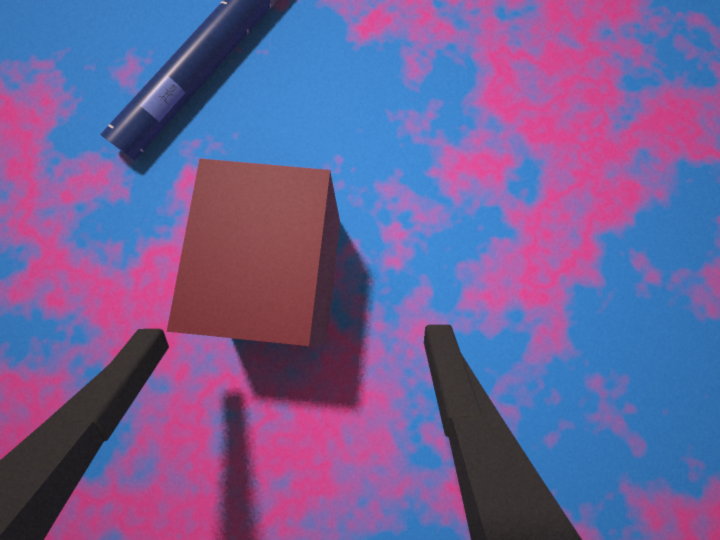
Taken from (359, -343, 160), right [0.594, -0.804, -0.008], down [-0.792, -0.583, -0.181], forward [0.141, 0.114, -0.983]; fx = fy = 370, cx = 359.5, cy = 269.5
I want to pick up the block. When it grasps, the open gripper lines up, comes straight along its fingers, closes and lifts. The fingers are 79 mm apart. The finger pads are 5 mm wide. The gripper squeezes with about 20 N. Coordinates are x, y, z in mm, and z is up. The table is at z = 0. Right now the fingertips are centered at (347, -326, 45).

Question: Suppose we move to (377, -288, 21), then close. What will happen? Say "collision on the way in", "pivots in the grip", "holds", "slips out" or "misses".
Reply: holds

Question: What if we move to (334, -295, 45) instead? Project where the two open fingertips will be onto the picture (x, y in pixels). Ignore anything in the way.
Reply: (65, 313) and (318, 309)
